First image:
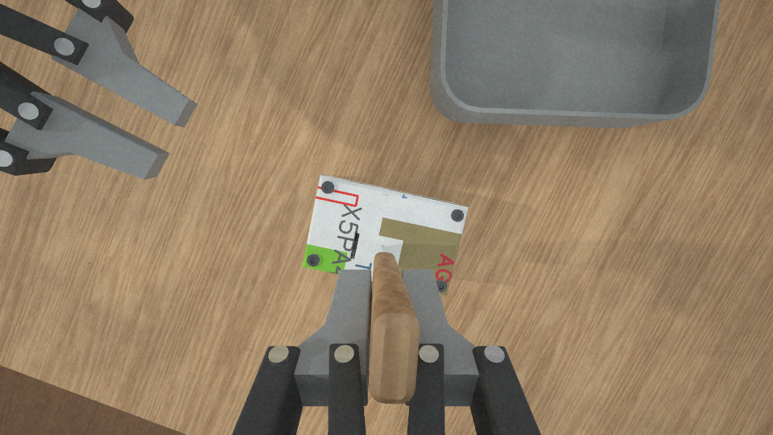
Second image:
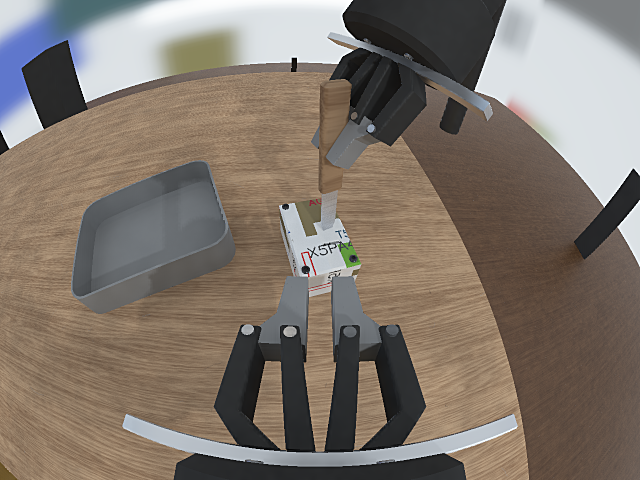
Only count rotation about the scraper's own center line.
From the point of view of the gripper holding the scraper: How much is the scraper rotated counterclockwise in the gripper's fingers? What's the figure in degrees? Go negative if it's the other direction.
-4.3
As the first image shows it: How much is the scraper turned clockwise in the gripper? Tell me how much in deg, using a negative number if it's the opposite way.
+4.3
